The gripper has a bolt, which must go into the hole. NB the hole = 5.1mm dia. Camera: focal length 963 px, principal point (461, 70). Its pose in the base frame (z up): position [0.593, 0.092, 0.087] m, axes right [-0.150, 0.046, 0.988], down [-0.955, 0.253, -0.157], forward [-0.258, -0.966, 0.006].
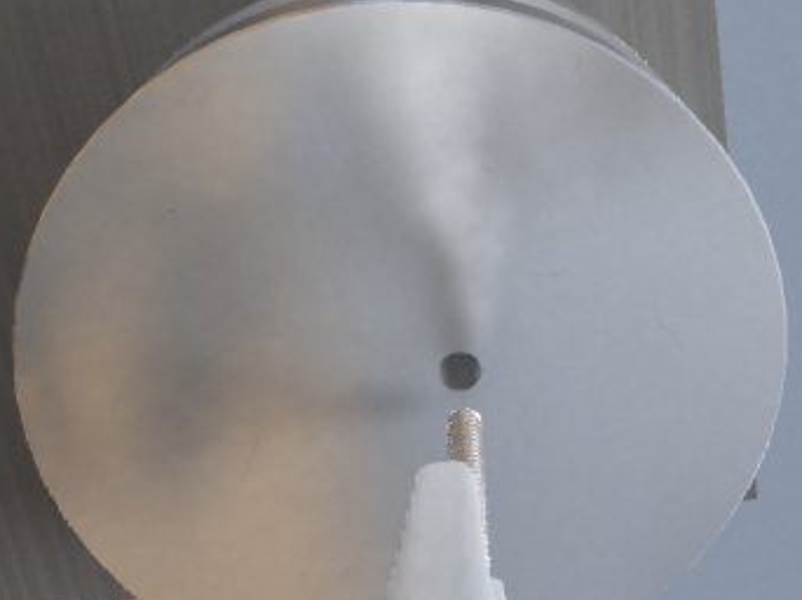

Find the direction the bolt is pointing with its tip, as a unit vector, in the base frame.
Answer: [-0.02, -1.00, 0.03]

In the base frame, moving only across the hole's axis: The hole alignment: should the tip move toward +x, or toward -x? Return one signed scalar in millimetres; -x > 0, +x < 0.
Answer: -4.0

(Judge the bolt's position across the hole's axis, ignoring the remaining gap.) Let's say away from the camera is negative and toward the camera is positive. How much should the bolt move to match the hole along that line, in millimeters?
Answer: +4.0 mm

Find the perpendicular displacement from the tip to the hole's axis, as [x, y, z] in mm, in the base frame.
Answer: [4.0, 0.0, 0.3]

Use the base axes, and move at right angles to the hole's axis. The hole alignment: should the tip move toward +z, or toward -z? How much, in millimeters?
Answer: +z, 0.3 mm
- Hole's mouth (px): (459, 371)
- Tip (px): (464, 421)
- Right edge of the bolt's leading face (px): (481, 420)
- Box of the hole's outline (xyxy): [438, 352, 481, 390]
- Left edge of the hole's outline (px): (438, 373)
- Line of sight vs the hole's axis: 32 degrees
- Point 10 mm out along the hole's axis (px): (464, 423)
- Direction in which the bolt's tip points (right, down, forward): [-0.02, -0.24, 0.97]
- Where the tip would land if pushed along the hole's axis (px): (462, 401)
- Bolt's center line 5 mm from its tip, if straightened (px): (466, 449)
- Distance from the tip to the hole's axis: 4.0 mm
